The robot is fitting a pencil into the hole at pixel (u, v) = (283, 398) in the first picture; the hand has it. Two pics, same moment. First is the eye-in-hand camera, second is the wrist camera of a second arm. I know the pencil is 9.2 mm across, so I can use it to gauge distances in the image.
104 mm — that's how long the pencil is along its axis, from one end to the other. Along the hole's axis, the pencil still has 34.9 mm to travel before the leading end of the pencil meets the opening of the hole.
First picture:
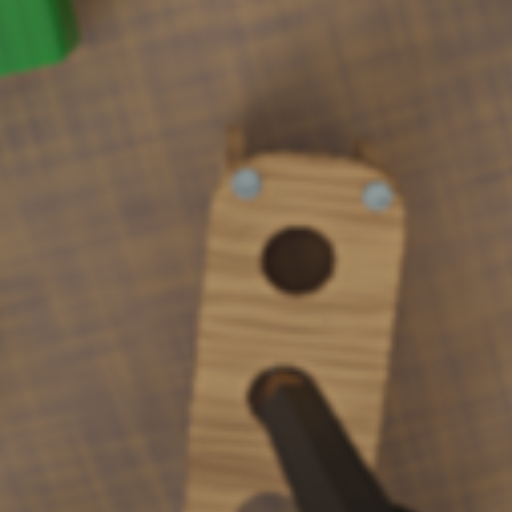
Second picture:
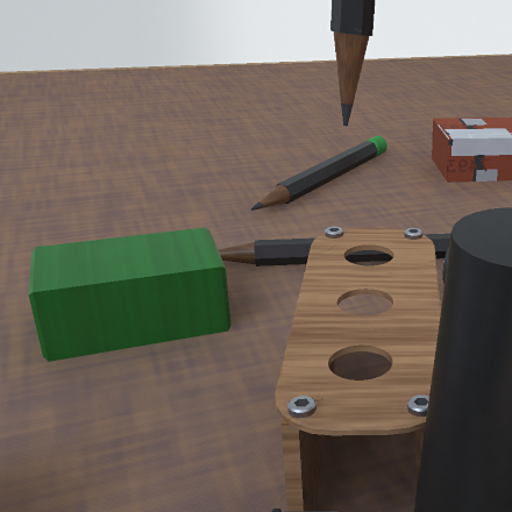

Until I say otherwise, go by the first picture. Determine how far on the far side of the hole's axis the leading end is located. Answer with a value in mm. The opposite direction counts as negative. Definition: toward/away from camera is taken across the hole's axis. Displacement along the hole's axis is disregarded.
-20.2
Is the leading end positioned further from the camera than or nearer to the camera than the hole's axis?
Nearer
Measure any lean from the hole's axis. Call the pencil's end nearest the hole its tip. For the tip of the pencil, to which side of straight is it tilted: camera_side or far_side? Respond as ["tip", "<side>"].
["tip", "far_side"]
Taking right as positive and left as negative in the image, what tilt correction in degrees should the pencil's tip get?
6°
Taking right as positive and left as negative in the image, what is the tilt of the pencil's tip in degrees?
-6°
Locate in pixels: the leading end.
(274, 370)
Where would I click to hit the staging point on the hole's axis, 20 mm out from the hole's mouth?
(290, 450)
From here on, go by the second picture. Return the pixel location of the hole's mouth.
(365, 301)
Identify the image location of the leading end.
(345, 125)
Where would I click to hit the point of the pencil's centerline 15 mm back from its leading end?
(349, 57)
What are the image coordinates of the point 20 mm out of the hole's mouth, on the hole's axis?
(364, 219)
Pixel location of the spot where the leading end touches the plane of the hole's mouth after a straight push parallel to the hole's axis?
(348, 263)
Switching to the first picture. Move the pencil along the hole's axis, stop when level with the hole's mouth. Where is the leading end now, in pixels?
(265, 288)
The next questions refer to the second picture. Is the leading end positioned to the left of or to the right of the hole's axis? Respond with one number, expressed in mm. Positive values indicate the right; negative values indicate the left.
-3.9
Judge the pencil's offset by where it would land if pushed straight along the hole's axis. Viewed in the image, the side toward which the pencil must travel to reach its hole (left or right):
Right
